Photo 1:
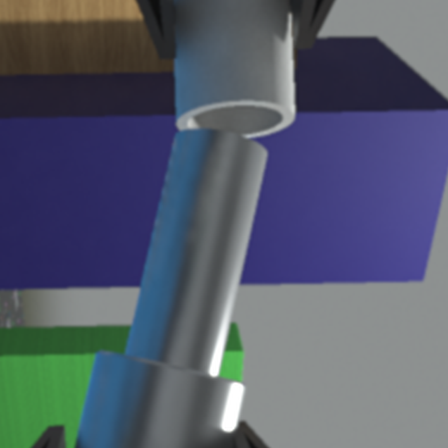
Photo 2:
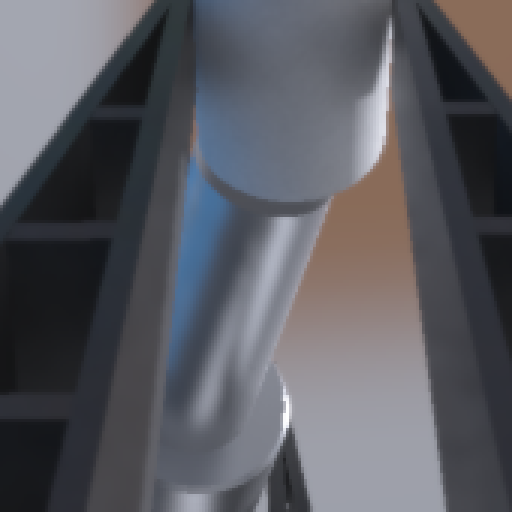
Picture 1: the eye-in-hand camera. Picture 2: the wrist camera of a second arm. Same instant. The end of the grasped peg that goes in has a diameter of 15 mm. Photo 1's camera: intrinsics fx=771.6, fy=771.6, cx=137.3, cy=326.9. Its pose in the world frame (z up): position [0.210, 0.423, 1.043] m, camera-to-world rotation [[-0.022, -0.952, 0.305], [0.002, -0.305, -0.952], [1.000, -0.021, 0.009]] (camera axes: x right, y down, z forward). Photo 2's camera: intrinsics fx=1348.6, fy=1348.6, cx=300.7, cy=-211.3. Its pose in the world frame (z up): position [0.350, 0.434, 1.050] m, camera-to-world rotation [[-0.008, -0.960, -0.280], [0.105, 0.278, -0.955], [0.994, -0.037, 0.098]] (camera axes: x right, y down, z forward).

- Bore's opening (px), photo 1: (235, 121)
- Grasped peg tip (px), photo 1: (220, 146)
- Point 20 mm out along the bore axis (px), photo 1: (239, 245)
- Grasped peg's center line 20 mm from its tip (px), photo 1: (193, 267)
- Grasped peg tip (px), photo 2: (266, 160)
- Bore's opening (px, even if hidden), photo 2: (290, 129)
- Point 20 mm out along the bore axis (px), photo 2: (288, 265)
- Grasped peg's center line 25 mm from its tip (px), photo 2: (210, 325)
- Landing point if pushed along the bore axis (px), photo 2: (266, 131)
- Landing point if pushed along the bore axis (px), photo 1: (220, 122)
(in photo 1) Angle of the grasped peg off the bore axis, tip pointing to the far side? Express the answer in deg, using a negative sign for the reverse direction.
3
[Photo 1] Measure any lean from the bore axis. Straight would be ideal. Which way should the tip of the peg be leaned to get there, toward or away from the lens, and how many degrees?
Toward the lens, 3°
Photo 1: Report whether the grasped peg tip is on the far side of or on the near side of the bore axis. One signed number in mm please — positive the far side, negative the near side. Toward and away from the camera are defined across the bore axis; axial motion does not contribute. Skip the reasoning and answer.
0
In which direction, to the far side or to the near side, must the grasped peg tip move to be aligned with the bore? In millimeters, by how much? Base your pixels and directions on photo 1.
0 mm
